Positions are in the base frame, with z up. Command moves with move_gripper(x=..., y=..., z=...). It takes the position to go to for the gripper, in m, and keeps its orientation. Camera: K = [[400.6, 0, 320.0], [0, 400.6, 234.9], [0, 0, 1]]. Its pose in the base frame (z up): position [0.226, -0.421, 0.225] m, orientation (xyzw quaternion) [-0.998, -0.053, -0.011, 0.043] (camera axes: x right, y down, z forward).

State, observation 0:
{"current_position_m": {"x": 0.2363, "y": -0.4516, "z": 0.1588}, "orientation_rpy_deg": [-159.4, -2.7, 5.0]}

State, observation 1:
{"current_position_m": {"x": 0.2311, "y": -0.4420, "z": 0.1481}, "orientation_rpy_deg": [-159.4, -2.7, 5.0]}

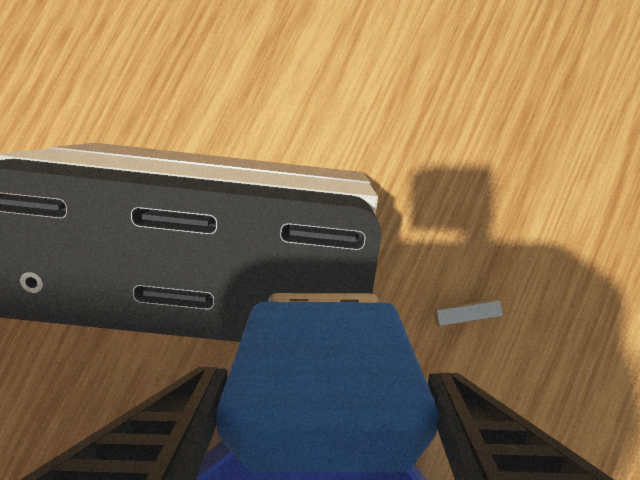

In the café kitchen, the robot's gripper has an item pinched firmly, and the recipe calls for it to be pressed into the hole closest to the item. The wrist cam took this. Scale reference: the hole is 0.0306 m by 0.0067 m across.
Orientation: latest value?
[-159.4, -2.7, 5.0]

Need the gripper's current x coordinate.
0.2311

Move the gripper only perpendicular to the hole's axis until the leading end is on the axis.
move_gripper(x=0.2297, y=-0.4353, z=0.1506)
